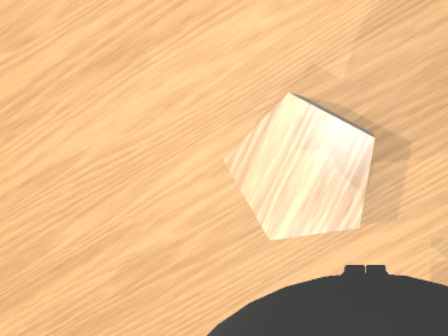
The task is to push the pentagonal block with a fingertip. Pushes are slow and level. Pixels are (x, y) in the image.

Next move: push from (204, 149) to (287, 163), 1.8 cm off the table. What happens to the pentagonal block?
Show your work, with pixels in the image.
In the image, it goes mostly right.
The center of mass is at (309, 167).
The push's line passes through the center of mass.
Pushing right, through the center of mass, slides it with almost no turn.
Answer: It slides along with almost no turn.
